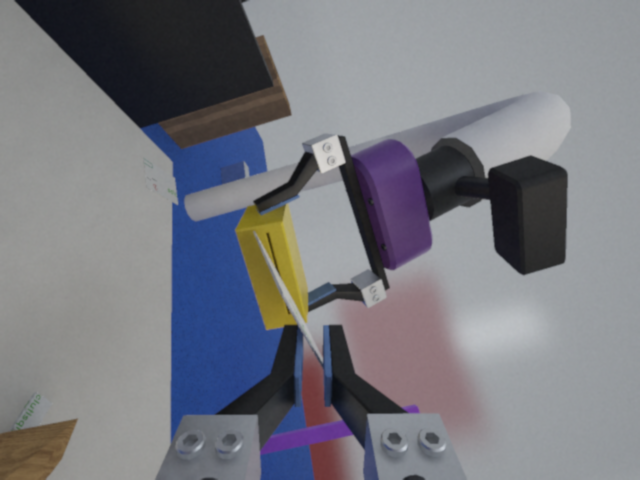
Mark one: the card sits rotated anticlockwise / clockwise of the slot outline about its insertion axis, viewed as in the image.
anticlockwise
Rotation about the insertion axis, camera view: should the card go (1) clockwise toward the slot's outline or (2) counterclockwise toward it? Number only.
1
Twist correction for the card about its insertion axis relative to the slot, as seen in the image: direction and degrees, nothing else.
clockwise 13°
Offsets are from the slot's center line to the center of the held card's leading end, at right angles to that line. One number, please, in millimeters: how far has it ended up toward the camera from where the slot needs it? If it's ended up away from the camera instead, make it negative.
+3.4 mm
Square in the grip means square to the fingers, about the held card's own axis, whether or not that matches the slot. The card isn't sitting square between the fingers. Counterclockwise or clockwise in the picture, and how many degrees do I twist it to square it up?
Clockwise, 26°
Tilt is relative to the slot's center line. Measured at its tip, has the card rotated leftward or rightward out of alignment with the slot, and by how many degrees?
Leftward, 13°
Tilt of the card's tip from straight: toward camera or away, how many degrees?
Away, 12°
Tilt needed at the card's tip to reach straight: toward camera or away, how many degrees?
Toward, 12°
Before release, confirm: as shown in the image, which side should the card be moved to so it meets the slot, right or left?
Right
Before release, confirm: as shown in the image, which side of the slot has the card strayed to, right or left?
Left
